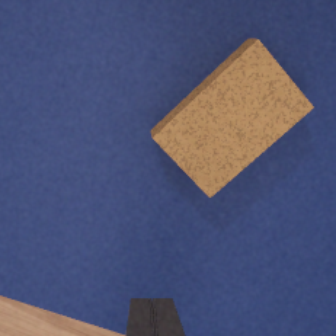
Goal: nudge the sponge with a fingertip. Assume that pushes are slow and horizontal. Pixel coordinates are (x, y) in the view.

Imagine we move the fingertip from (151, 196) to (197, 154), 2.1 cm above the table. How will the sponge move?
It slides along with almost no turn.
